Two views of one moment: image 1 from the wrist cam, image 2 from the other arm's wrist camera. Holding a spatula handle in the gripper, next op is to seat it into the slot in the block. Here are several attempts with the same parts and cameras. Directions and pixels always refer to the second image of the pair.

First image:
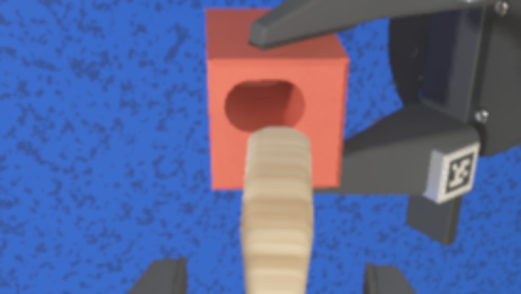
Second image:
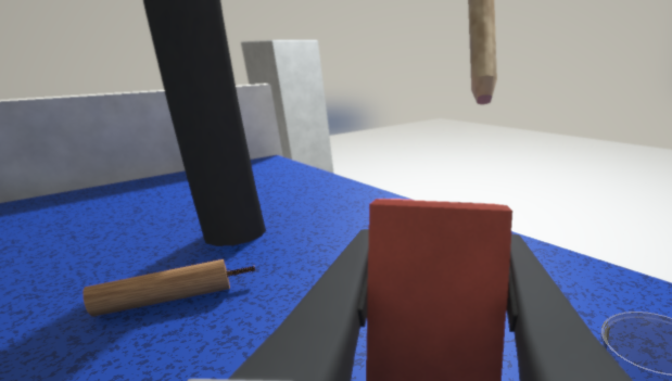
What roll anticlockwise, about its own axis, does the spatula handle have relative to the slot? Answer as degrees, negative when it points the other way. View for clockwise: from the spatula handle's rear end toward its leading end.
0
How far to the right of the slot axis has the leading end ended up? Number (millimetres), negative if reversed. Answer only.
4
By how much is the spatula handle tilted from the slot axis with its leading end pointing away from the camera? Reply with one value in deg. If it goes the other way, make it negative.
-6
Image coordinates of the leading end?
(484, 99)
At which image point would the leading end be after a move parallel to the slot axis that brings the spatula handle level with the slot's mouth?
(478, 202)

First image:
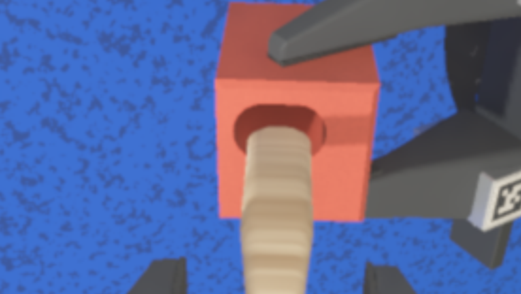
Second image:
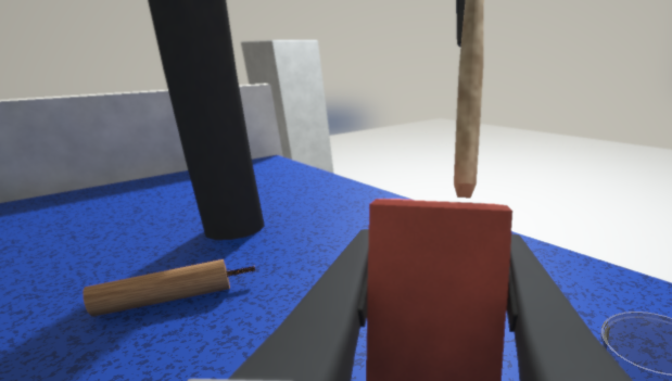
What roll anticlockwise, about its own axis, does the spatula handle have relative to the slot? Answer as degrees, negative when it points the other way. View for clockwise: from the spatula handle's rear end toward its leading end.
0
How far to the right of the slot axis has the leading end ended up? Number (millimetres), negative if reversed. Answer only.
0
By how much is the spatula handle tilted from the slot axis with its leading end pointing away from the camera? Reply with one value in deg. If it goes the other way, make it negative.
0
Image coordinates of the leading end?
(463, 198)
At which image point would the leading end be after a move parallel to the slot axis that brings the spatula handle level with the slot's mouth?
(463, 202)

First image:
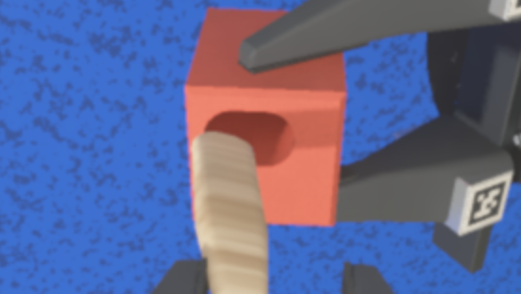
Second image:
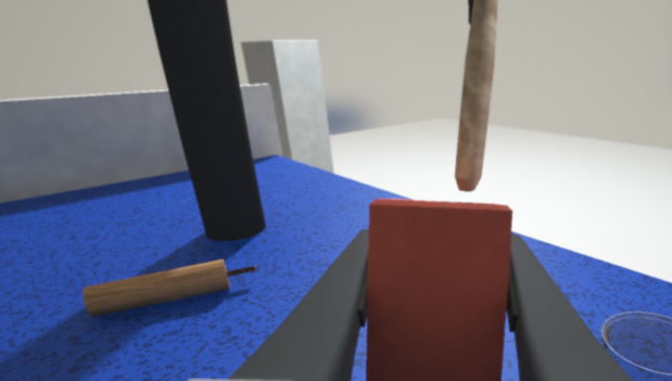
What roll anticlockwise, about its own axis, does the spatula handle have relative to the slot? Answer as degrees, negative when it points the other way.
-16
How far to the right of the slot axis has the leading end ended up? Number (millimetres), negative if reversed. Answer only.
1
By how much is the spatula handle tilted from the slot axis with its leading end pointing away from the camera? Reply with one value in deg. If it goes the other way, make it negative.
8
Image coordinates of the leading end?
(467, 190)
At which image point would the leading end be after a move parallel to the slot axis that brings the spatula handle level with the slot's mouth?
(466, 202)

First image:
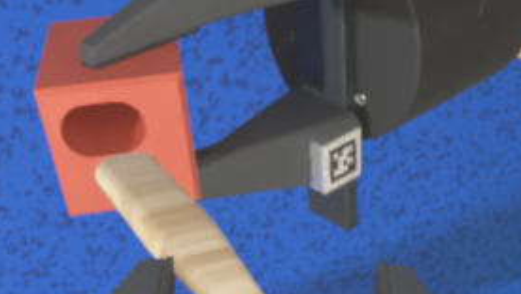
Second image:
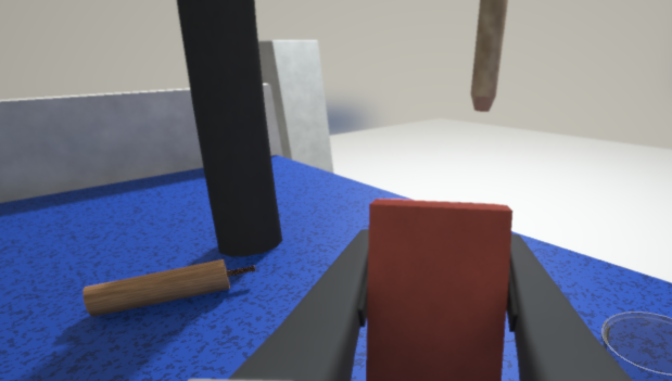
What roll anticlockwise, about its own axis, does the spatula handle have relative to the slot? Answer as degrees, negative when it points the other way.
-5
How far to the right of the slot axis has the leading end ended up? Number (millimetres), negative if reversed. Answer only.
4
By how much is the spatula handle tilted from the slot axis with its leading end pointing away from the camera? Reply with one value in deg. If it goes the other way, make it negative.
19
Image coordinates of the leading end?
(482, 109)
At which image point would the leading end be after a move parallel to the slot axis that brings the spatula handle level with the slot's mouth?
(476, 202)

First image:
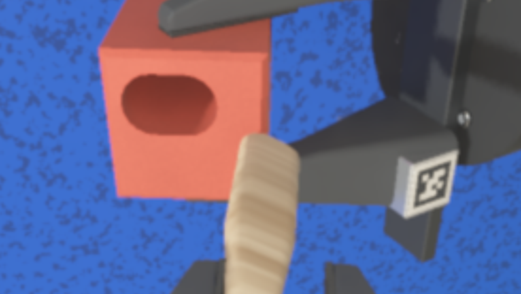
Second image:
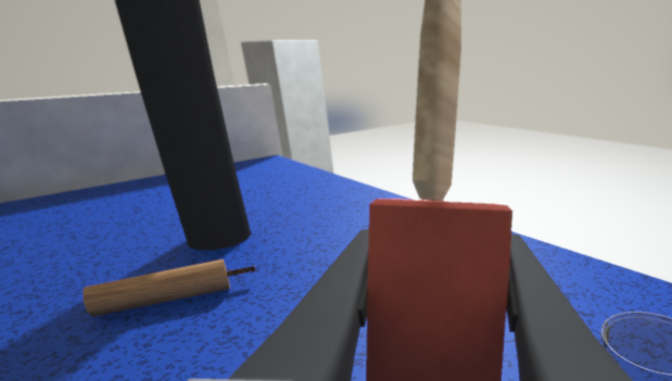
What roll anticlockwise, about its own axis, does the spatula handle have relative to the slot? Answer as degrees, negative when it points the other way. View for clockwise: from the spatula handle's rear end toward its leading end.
-24
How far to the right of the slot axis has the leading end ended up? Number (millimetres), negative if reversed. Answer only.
-8
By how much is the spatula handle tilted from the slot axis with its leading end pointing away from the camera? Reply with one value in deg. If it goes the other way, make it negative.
-2
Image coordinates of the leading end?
(431, 200)
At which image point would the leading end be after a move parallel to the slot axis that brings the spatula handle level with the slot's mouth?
(431, 201)
